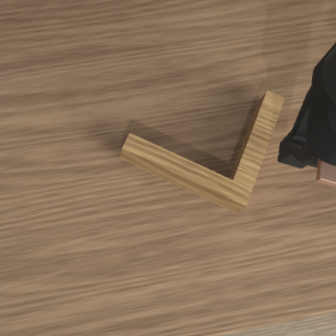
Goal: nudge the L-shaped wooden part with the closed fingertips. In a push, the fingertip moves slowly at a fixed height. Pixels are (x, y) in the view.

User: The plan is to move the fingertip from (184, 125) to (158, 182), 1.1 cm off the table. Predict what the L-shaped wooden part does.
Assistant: It slides, and turns counterclockwise by about 20° (seen from above).
